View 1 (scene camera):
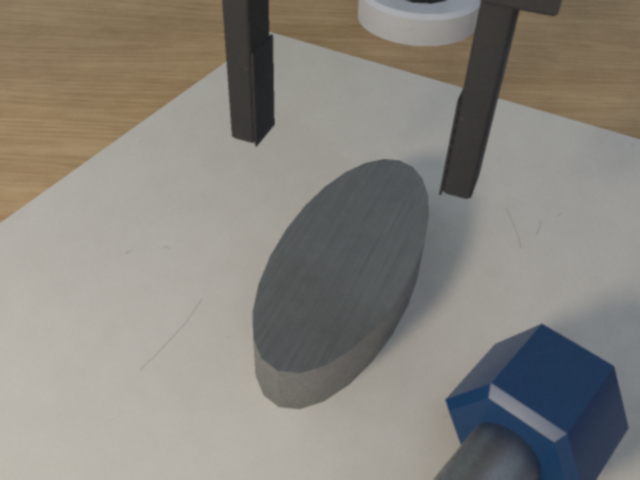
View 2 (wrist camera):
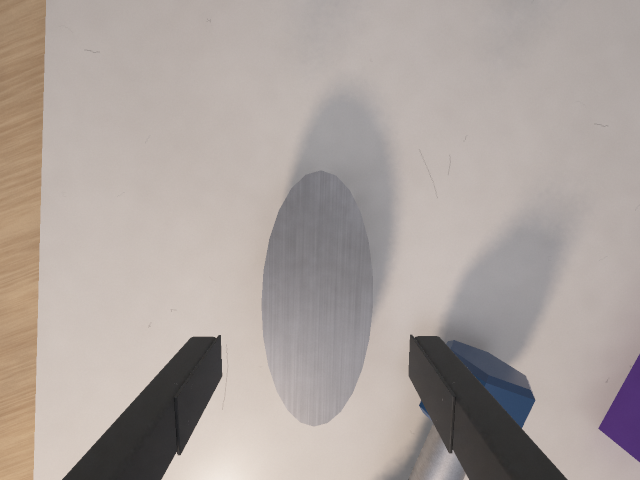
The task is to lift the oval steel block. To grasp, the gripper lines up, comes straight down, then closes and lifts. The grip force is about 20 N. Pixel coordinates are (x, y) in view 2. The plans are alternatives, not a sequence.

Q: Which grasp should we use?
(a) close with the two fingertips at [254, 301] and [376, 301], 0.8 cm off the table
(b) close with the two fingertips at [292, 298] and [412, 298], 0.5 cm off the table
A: (a)
